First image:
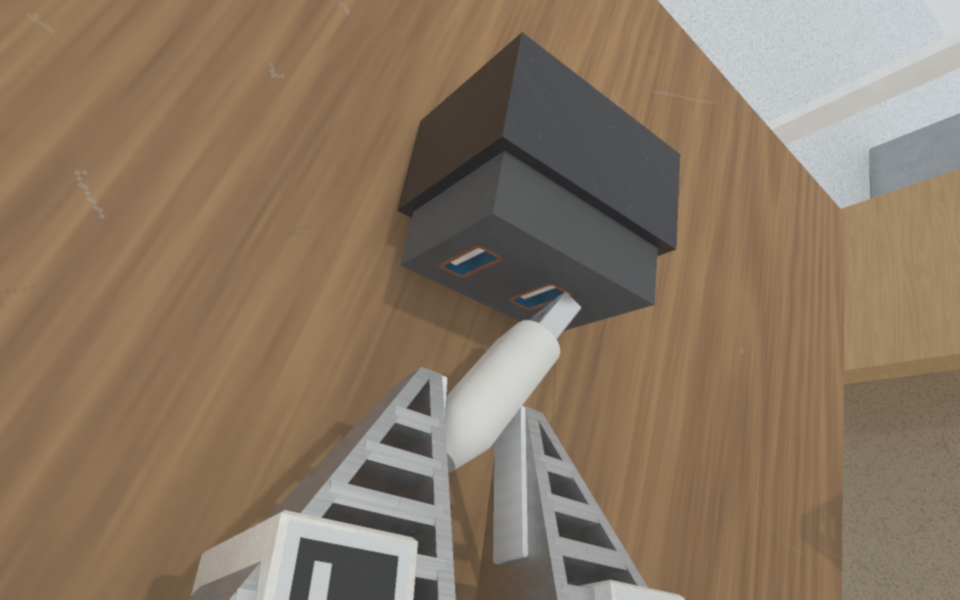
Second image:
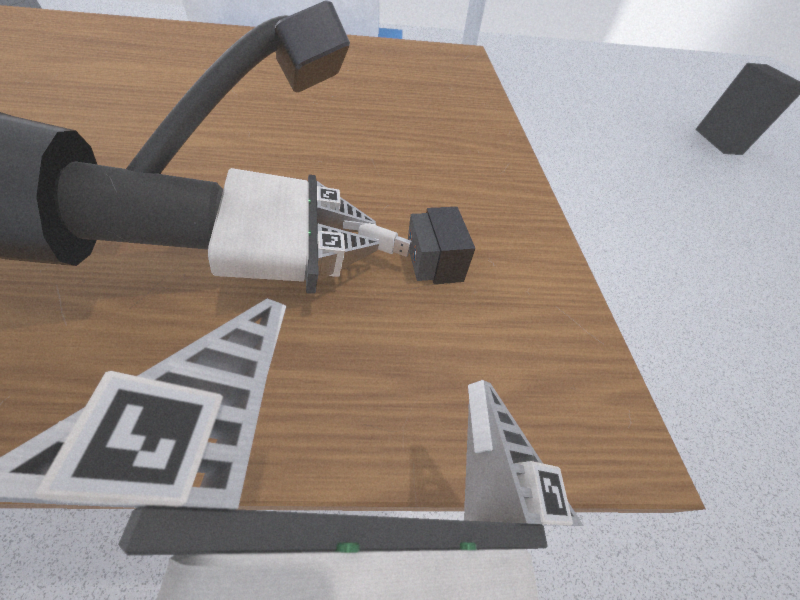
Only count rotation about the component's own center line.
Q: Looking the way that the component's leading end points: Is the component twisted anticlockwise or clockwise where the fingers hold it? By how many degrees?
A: 13° anticlockwise
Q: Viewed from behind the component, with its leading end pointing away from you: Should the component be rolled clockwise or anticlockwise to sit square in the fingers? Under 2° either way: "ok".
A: clockwise
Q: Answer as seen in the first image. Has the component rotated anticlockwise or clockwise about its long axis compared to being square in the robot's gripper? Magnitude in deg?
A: 13° anticlockwise
